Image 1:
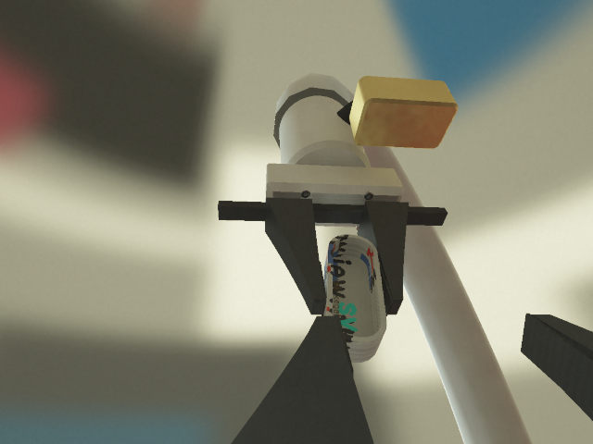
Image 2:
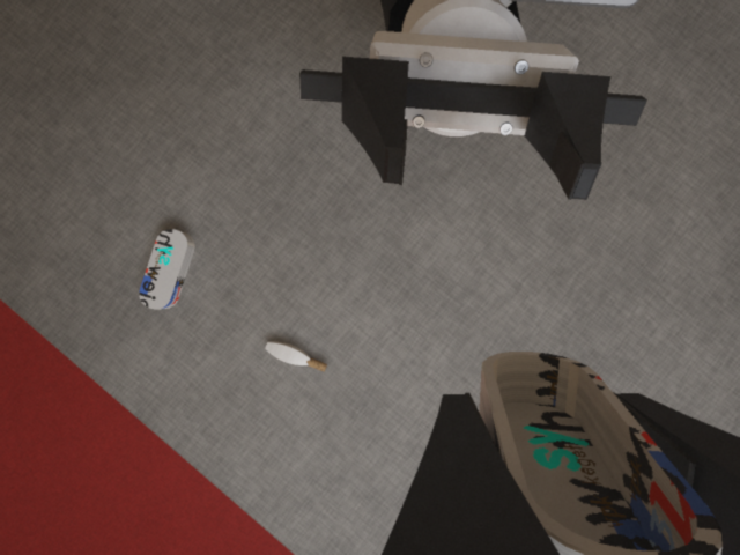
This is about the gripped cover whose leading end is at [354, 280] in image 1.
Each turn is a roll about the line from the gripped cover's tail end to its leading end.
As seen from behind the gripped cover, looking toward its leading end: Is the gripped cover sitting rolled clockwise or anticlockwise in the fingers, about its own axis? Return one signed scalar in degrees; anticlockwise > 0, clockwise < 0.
+9
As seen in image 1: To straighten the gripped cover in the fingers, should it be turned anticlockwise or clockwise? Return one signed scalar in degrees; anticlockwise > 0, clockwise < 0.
+9
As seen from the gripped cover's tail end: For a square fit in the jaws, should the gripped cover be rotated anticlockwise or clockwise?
Clockwise
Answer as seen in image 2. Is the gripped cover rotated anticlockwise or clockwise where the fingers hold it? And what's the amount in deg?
Clockwise, 9°
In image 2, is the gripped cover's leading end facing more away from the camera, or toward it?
Toward
